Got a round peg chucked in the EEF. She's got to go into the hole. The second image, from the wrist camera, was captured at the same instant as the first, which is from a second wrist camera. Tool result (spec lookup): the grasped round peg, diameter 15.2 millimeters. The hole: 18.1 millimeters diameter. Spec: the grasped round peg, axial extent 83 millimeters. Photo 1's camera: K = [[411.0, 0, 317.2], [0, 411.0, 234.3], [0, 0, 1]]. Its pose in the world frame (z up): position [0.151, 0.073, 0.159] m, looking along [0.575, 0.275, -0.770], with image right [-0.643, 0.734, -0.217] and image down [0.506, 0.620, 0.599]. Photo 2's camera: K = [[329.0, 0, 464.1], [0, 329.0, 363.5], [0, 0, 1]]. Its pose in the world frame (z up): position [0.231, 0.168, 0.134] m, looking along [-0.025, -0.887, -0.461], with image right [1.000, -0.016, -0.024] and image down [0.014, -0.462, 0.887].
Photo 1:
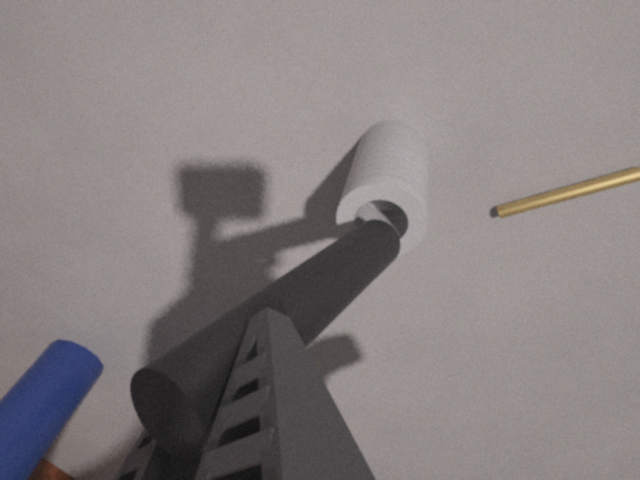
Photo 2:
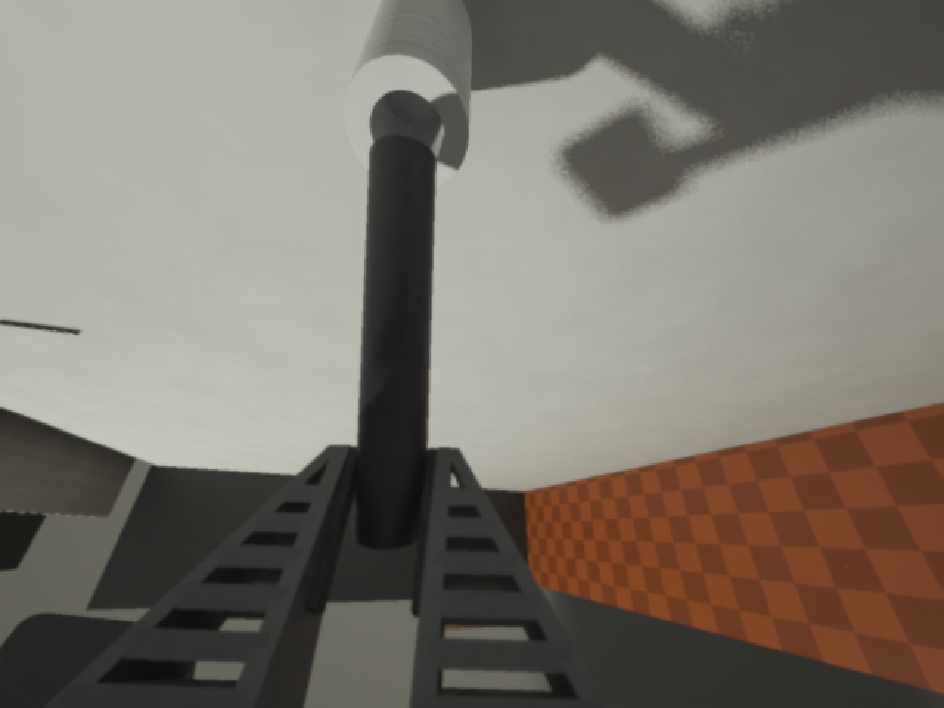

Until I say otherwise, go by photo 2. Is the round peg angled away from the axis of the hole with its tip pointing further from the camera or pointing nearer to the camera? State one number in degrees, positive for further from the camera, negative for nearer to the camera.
-23
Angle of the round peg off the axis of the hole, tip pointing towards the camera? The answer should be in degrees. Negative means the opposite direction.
23
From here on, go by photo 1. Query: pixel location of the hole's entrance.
(380, 222)
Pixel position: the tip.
(377, 242)
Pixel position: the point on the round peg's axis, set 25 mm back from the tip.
(341, 271)
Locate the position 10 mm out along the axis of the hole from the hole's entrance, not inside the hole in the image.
(377, 241)
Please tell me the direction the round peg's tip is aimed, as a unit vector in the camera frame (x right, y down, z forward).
[0.49, -0.29, 0.82]
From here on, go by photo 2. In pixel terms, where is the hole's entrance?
(407, 134)
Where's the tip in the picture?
(403, 159)
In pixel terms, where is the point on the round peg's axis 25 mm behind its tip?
(399, 266)
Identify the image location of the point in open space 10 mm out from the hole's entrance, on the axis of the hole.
(403, 158)
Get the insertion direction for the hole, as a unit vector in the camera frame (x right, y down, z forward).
[0.02, -0.89, 0.46]
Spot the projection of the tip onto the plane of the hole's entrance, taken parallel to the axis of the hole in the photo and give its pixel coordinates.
(408, 133)
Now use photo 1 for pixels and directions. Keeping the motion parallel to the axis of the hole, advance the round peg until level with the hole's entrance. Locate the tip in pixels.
(380, 223)
